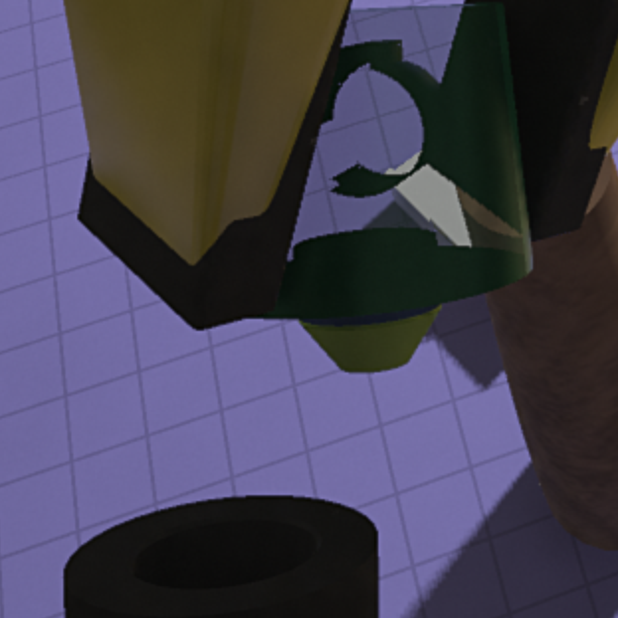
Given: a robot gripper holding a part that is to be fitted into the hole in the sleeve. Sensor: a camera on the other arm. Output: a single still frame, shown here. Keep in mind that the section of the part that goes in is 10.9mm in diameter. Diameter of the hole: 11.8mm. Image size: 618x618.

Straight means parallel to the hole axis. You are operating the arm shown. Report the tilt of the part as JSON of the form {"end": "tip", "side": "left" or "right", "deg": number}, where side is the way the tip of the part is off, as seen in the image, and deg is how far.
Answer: {"end": "tip", "side": "right", "deg": 4}

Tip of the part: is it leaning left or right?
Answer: Right.

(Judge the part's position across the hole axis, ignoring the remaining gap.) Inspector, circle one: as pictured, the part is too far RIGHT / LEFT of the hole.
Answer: Right

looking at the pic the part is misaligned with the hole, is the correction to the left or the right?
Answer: to the left

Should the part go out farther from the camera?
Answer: No

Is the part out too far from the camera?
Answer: Yes
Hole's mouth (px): (226, 549)
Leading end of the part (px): (374, 363)
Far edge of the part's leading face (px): (373, 355)
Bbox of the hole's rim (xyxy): [132, 516, 316, 586]
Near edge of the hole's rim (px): (222, 585)
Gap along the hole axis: 9 mm
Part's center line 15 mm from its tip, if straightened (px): (373, 174)
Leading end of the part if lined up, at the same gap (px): (224, 423)
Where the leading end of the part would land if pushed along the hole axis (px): (376, 472)
